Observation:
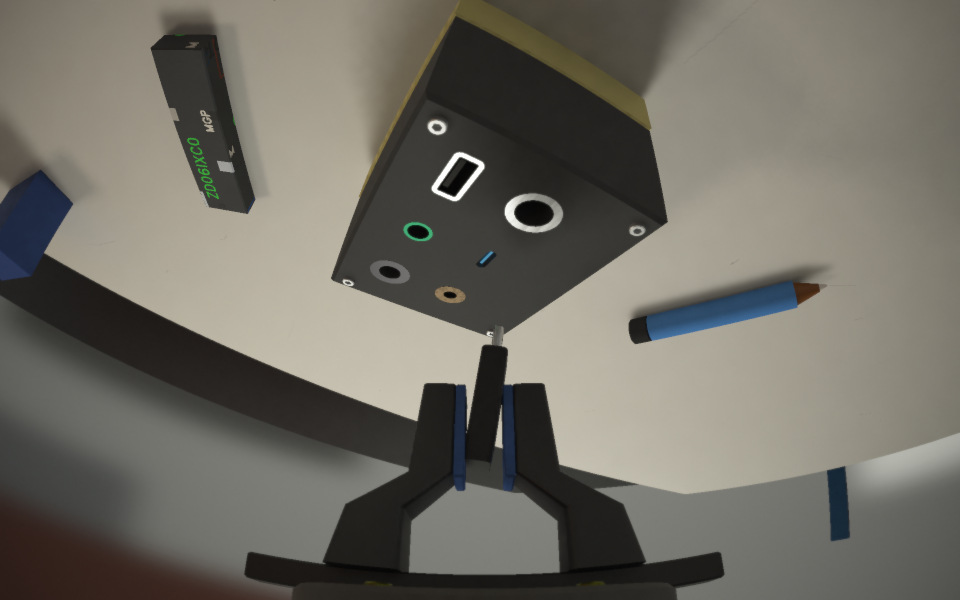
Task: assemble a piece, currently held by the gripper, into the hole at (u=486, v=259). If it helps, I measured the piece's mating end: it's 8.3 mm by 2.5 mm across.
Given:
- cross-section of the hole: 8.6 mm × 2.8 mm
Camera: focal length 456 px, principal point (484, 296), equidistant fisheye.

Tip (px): (498, 332)
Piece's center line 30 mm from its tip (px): (480, 443)
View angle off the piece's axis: 62°
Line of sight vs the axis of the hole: 54°
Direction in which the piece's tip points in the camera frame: [0.15, -0.83, 0.53]
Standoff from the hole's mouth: 18.2 mm
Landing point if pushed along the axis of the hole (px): (505, 275)
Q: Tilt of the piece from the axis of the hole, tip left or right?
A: Right
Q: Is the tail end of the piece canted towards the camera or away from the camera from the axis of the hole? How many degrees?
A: Towards, 1°
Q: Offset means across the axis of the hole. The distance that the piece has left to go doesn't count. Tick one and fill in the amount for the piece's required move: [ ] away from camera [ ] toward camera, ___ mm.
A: Toward camera, 6.2 mm
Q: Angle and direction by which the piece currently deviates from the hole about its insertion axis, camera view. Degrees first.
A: 29° counterclockwise
